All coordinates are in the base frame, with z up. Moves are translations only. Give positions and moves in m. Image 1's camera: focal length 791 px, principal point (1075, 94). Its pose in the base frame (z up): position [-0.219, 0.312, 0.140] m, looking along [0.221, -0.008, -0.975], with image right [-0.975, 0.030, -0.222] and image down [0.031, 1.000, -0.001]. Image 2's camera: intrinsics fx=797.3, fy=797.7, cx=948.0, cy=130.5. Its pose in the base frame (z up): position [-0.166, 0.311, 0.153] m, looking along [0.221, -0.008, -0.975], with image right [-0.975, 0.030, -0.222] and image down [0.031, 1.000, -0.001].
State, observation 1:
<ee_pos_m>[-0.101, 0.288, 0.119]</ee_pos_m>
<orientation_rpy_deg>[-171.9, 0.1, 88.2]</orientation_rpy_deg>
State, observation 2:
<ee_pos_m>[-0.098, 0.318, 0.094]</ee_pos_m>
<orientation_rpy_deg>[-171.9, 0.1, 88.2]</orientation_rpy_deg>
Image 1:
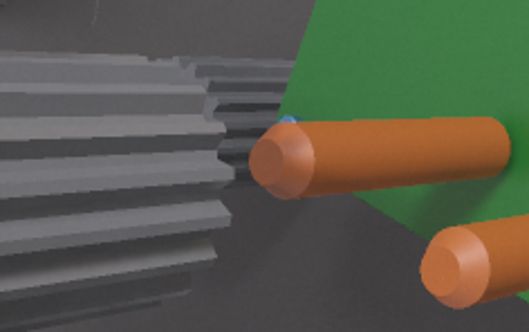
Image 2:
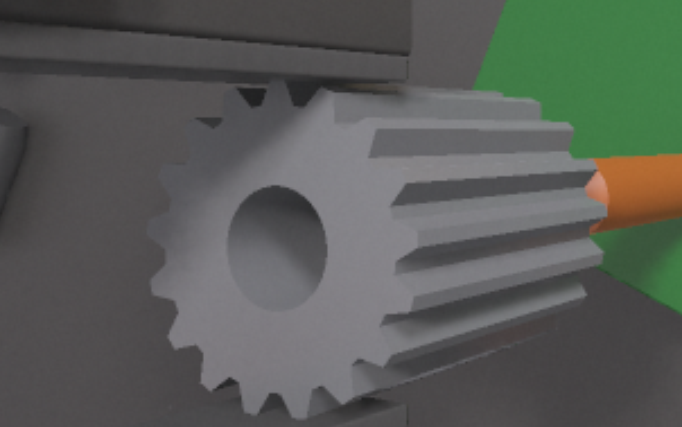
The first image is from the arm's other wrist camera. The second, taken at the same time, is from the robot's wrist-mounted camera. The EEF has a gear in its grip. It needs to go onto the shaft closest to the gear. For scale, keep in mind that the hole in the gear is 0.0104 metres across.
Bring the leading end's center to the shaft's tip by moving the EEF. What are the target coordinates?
[-0.097, 0.317, 0.082]

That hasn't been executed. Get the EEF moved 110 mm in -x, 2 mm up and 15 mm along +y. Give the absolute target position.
[-0.208, 0.333, 0.096]

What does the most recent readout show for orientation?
[-171.9, 0.1, 88.2]
